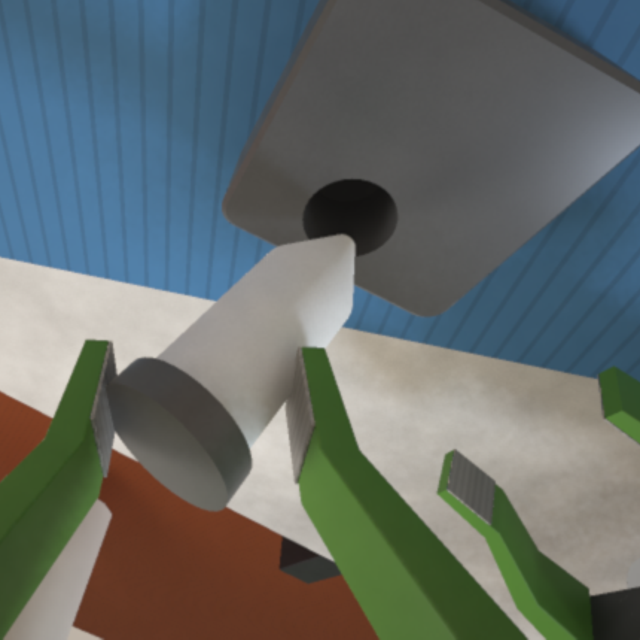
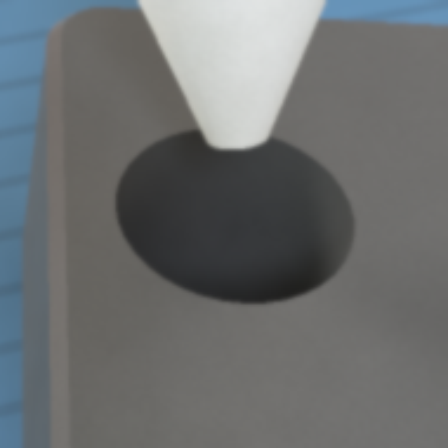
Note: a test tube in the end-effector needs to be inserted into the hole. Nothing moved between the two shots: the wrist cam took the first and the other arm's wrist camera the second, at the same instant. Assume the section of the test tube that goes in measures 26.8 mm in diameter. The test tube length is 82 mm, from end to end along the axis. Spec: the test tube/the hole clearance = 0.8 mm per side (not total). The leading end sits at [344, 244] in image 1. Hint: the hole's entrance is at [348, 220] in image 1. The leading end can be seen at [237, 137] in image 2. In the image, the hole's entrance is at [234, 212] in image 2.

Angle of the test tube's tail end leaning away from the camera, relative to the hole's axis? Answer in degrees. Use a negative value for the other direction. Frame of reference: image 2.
19

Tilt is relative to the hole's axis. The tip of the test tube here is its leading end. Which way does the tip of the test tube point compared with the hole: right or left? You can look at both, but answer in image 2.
Right

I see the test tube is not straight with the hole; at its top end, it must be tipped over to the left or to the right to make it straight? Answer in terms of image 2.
It must be tipped to the right.
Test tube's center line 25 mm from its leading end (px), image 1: [302, 290]
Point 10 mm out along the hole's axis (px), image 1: [349, 238]
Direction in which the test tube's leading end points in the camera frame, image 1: [0.61, -0.53, 0.59]
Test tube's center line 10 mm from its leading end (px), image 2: [235, 46]
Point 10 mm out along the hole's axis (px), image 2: [253, 147]
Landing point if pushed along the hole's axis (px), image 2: [217, 209]
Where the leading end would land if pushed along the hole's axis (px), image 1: [344, 224]
